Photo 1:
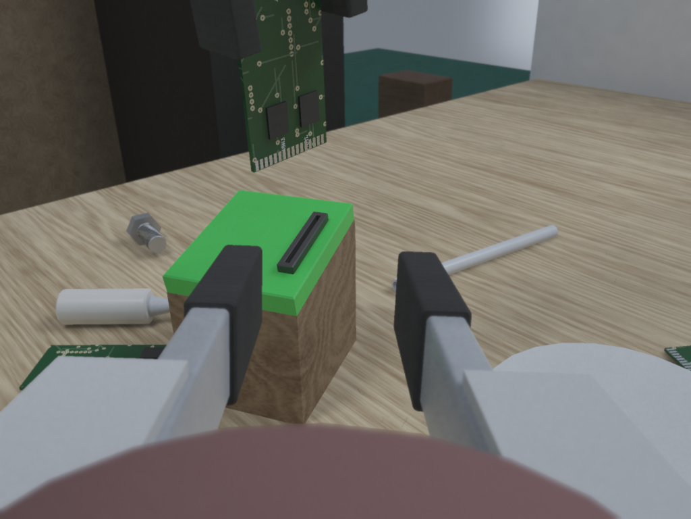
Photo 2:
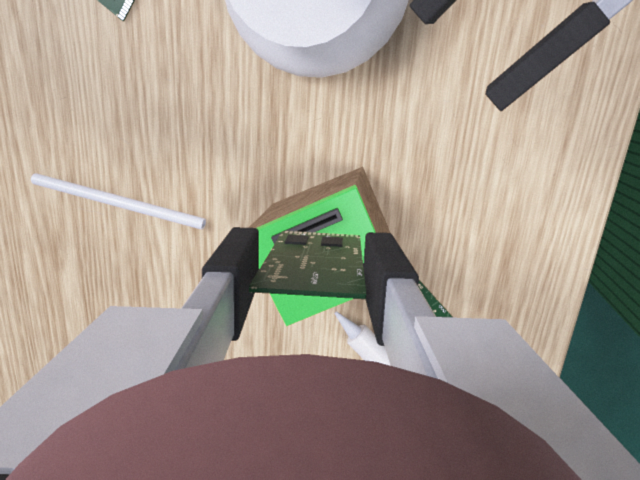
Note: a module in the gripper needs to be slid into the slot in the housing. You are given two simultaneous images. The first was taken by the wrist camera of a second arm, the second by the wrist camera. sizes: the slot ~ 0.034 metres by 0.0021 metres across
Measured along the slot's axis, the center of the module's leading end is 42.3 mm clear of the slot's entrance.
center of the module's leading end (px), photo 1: (290,156)
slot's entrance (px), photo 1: (303,237)
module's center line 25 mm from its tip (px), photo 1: (284,87)
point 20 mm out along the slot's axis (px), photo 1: (297,195)
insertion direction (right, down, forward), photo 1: [0.08, 0.79, 0.60]
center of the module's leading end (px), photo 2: (321,234)
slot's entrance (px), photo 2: (306,229)
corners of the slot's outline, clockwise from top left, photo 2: (276,240), (335,214), (337,218), (278,243)
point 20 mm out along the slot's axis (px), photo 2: (305,239)
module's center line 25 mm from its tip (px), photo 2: (317,250)
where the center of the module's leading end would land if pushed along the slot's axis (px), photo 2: (320,214)
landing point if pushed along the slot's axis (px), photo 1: (304,252)
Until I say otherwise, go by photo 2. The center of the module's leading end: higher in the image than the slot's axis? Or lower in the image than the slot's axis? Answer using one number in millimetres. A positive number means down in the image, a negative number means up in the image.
-8
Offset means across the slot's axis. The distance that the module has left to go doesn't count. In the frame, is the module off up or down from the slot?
up
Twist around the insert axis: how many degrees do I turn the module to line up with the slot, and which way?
26°, counterclockwise
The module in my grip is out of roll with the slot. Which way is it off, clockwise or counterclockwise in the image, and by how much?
Clockwise, by 26°.
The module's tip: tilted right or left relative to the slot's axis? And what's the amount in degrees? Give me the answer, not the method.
right, 4 deg
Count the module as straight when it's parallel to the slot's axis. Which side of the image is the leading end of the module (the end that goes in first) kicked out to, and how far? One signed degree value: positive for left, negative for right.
-4°
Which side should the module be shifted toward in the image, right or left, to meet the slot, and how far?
Left, 7 mm
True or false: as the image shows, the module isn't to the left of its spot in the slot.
True
